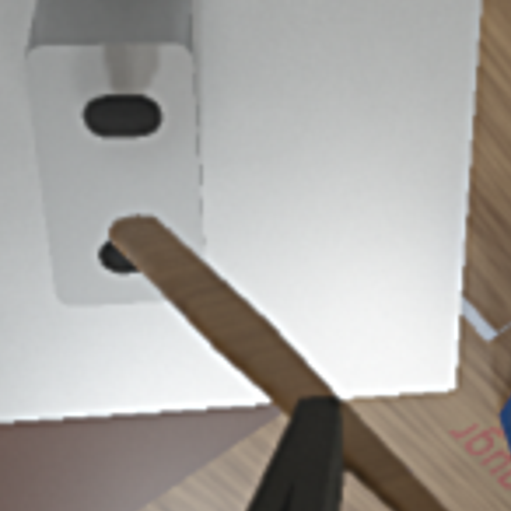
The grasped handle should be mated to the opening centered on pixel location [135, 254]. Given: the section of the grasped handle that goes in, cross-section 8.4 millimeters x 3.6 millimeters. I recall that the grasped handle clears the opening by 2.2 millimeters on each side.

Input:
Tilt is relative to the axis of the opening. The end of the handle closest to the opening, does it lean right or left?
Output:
It leans left.

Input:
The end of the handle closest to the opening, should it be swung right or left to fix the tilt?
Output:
It should be swung right.

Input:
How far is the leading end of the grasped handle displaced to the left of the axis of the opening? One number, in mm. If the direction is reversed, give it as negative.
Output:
+1.5
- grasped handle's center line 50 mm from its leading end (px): (226, 320)

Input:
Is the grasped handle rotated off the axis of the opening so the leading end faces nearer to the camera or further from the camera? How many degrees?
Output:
further, 17°

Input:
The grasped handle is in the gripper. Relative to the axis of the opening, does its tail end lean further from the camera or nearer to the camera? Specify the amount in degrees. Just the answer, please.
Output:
nearer, 17°

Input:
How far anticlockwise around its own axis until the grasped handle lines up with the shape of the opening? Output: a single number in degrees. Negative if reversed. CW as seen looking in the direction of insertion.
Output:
-3
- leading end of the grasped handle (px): (127, 222)

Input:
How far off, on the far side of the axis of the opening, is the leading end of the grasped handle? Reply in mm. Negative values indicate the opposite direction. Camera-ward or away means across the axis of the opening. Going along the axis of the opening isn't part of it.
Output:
-14.2

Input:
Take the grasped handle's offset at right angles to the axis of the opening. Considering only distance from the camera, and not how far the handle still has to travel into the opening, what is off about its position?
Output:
It is too close to the camera
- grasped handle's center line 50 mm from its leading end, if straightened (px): (119, 422)
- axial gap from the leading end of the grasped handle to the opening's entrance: 12.3 mm
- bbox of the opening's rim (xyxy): [98, 235, 172, 274]
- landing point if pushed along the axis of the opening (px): (129, 184)
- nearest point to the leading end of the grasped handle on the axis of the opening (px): (134, 294)
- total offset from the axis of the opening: 14.3 mm
